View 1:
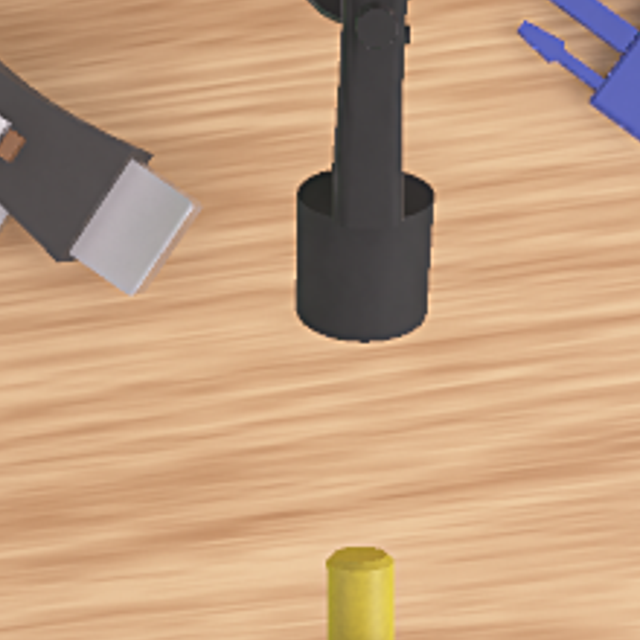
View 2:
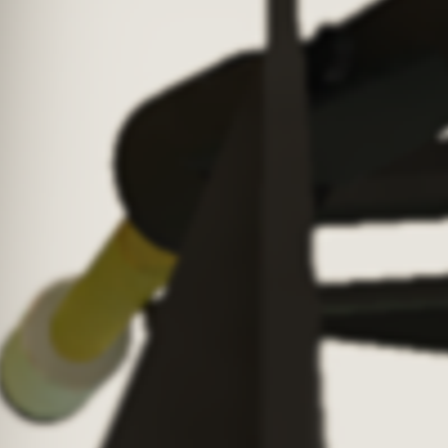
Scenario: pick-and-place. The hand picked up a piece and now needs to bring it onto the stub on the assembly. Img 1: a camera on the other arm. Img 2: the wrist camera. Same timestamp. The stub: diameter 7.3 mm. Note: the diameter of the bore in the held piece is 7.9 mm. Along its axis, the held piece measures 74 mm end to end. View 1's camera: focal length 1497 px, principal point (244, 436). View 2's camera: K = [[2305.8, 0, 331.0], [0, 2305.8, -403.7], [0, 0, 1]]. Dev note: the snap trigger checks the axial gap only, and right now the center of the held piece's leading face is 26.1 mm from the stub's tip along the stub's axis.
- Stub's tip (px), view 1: (360, 554)
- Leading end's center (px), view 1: (361, 312)
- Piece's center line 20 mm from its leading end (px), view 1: (368, 131)
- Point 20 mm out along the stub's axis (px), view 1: (358, 372)
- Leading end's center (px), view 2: (184, 173)
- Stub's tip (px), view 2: (157, 234)
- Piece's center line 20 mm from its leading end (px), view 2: (310, 115)
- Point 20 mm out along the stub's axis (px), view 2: (192, 192)
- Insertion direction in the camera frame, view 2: [-0.21, 0.42, 0.88]
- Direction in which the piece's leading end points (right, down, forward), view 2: [-0.53, 0.40, 0.75]
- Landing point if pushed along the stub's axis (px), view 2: (139, 230)
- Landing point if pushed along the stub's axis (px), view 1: (362, 549)

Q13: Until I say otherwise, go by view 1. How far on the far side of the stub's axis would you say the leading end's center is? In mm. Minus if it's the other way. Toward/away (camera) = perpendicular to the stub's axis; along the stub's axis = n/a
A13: 1.7

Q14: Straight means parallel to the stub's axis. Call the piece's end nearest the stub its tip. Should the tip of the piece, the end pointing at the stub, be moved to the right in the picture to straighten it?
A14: Yes

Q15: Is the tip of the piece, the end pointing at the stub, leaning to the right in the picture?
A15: No

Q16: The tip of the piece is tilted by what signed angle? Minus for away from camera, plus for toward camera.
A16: -20°

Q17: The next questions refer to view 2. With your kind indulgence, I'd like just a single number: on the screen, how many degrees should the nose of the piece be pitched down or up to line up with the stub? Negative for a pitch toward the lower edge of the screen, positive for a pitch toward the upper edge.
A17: +2°
